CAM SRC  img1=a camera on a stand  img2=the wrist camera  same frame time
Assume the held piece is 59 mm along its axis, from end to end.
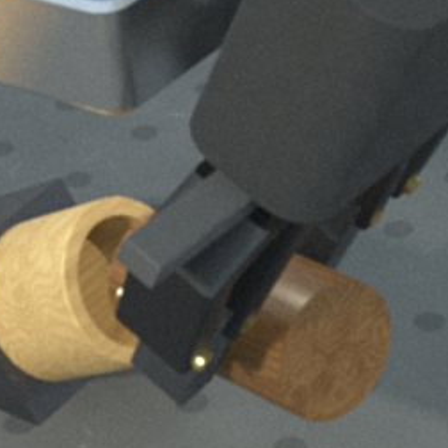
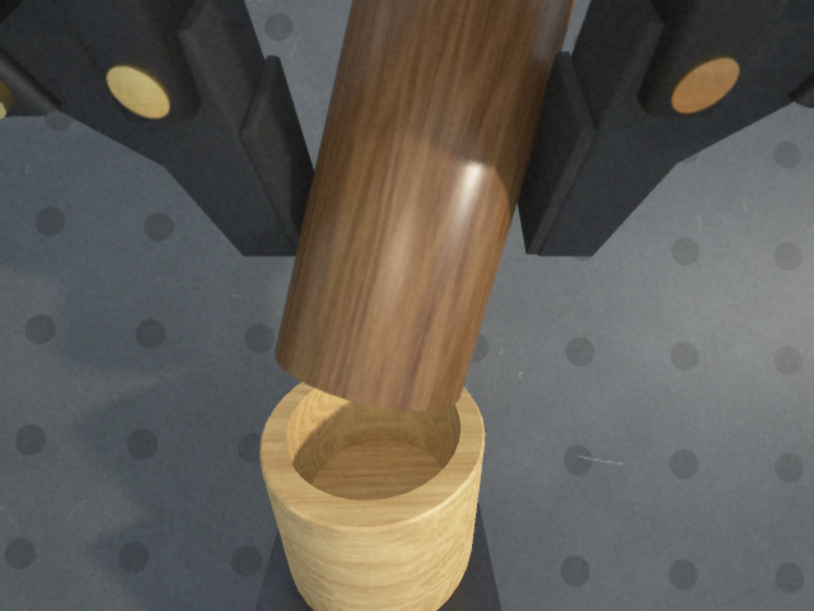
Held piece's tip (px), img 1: (163, 273)
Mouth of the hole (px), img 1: (129, 281)
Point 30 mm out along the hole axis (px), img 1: (217, 259)
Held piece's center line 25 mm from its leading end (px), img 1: (232, 304)
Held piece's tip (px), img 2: (370, 367)
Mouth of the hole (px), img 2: (374, 420)
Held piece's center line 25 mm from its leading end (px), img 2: (408, 218)
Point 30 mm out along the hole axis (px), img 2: (363, 265)
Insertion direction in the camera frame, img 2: [0.01, 0.89, 0.47]
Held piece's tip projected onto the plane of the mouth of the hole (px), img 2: (374, 420)
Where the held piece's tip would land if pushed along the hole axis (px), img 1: (129, 281)
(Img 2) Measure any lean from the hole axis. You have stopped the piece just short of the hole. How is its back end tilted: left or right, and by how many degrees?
Right, 18°
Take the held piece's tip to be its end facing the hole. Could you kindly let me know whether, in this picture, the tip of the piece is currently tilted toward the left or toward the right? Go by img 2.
The tip is tilted toward the left.
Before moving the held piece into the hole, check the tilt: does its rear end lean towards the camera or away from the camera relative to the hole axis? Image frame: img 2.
Away
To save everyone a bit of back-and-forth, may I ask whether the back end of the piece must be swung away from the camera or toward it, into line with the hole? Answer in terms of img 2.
Toward
